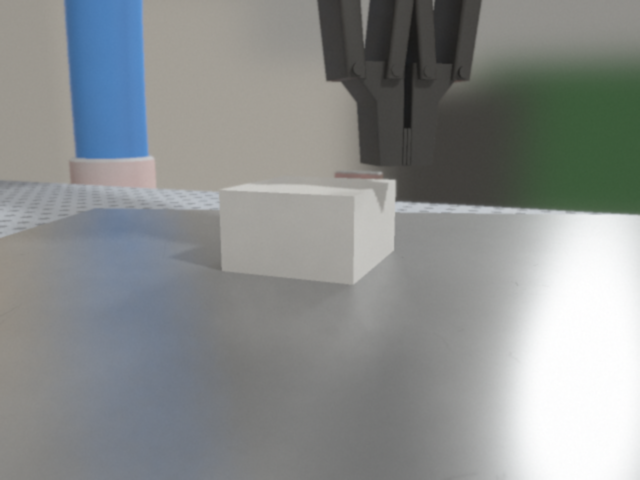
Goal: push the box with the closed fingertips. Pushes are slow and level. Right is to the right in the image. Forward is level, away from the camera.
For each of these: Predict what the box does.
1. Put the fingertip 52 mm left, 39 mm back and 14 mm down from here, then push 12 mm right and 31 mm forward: It slides along with almost no turn.
